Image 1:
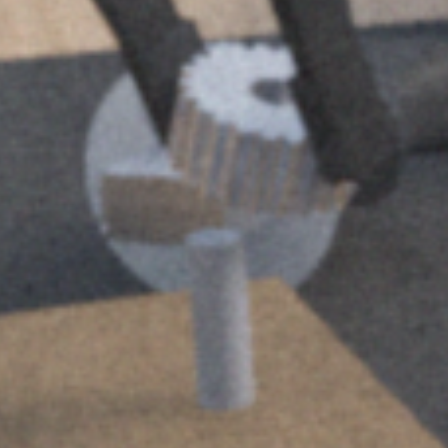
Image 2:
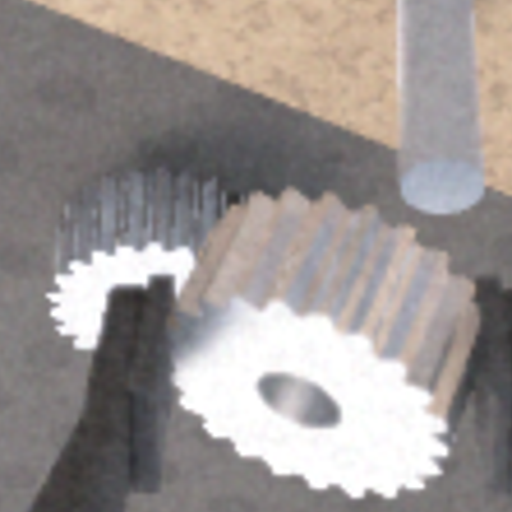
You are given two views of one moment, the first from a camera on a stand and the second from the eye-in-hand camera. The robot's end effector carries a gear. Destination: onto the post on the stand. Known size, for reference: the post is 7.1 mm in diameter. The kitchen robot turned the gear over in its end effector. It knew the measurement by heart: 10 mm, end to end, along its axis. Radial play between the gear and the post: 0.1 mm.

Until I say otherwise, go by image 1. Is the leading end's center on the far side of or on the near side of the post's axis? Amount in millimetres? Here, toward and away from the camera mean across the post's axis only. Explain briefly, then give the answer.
Image 1: leading end at x=262, y=168, post at x=213, y=236
Image 2: leading end at x=347, y=292, post at x=442, y=187
Let g be the gap along the axis, d the offset away from image 1's camera, and s the offset to the right in image 1
s ≈ 6.5 mm
In image 1 it looks 7.9 mm out along the axis: 0.97 g + 0.26 d = 7.9
In image 2 it looks -8.0 mm across the axis (right is positive): 0.67 d - 0.74 s = -8.0
Solving: g = 9.4 mm, d = -4.8 mm
=> near side, 4.8 mm

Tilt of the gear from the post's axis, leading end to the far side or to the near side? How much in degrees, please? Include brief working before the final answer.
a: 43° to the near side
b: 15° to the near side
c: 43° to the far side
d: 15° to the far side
If it were straight, the gear would be seen about 76° from end-on
It's seen about 61° from end-on
Its rear end leans 76 - 61 = 15° to the near side, so its leading end points to the far side
=> d

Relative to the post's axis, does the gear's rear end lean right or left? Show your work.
Leading end at x=262, y=168
10 mm back along its center line: x=277, y=96
If it were straight, that would be at x=256, y=87
The difference has a component of 19.7 px right
At about 8.28 px/mm, that's 19.7 / 8.28 = 2.4 mm
Its rear end leans asin(2.4 / 10) = 14° that way, so its leading end points left
=> right

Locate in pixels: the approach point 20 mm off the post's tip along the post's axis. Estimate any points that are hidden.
x=202, y=79

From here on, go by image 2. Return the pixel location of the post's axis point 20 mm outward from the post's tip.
x=452, y=400

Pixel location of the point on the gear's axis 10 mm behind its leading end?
x=301, y=395

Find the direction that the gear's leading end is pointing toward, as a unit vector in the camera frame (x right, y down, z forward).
[0.35, -0.65, 0.68]

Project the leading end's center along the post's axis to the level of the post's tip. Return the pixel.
x=348, y=197

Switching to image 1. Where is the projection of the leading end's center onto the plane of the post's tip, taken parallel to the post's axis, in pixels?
x=267, y=242
